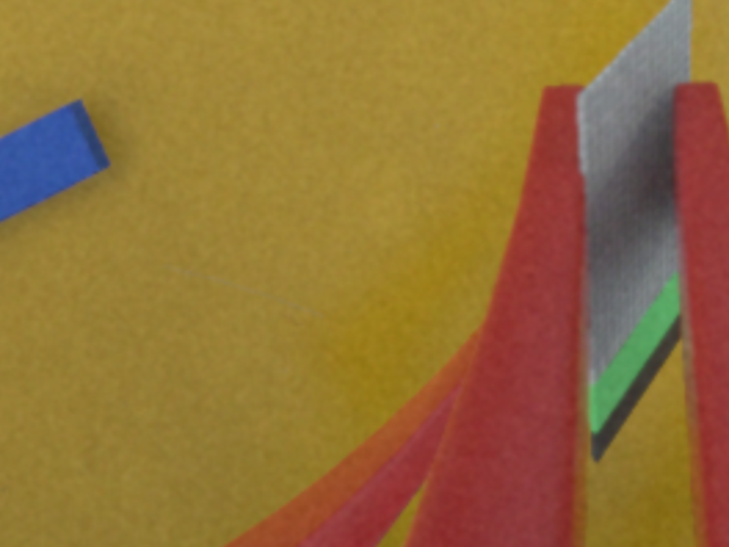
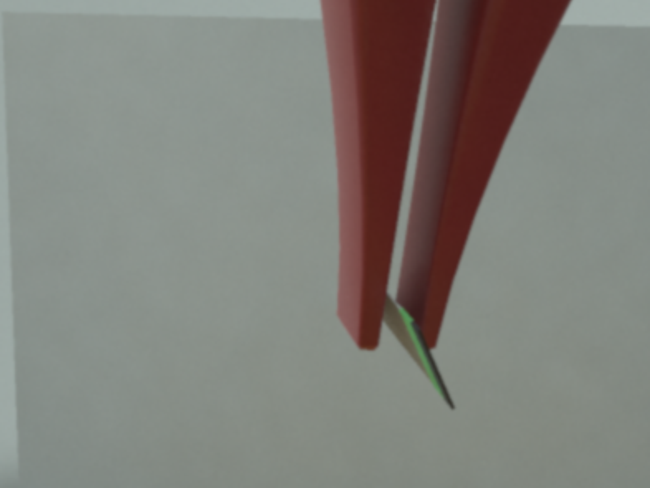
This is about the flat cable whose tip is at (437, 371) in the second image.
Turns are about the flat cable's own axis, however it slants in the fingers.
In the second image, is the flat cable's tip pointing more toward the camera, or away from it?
Toward
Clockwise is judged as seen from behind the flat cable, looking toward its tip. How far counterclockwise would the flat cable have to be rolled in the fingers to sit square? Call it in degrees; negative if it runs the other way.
+31
